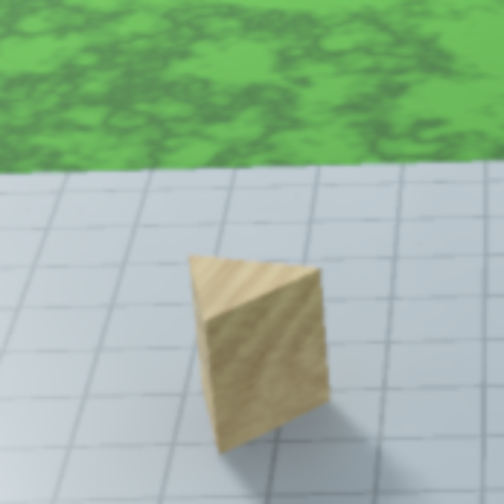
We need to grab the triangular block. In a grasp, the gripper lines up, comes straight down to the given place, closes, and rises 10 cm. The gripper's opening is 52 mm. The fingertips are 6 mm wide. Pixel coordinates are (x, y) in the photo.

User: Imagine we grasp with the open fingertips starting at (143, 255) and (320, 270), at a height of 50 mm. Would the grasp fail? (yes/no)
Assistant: yes
